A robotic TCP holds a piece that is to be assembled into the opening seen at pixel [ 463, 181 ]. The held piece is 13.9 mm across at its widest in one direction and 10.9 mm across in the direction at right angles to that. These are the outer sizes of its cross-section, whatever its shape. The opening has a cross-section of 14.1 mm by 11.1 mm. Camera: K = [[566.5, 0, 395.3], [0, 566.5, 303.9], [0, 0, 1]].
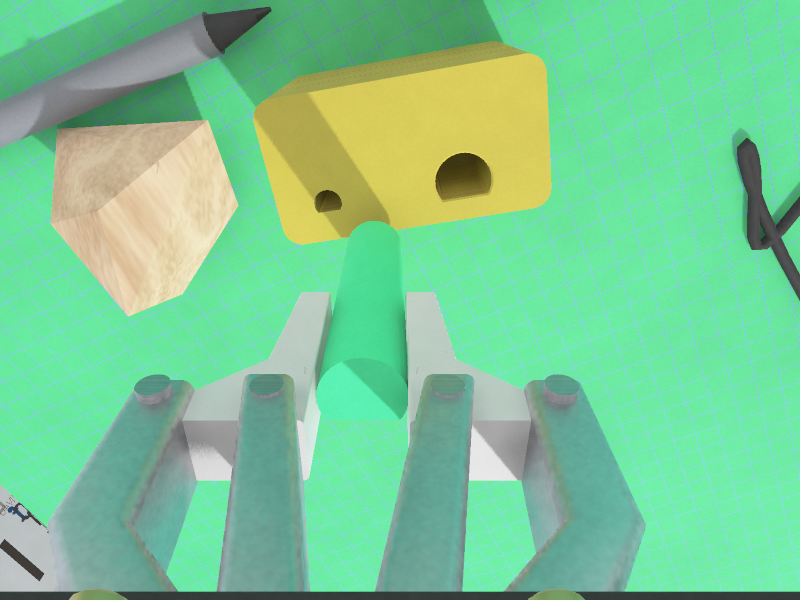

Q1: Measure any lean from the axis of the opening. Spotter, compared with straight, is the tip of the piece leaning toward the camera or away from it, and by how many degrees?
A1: Away from the camera, 2°
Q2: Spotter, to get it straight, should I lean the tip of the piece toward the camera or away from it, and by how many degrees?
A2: Toward the camera, 2°
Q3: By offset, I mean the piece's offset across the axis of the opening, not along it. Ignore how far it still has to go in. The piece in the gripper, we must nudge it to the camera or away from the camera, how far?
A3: To the camera, 13 mm.
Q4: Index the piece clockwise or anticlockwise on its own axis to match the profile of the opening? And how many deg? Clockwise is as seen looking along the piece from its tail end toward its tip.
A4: Anticlockwise, 10 deg
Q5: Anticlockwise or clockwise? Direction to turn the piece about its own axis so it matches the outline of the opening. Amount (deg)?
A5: Anticlockwise, 10 deg
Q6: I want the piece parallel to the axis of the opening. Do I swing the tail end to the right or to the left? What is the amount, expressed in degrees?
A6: Left, 1 deg
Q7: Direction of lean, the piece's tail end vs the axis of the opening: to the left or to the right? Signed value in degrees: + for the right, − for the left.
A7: +1
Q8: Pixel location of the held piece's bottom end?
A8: [374, 247]
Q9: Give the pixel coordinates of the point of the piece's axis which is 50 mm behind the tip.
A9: [367, 342]
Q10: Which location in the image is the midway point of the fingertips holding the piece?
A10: [368, 317]
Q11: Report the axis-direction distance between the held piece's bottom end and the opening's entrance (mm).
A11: 4 mm
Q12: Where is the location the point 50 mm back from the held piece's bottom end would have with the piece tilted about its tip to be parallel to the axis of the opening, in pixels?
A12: [363, 352]
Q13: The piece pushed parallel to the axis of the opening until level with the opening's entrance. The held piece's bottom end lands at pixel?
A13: [375, 240]
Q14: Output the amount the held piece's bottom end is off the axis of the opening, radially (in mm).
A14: 27 mm
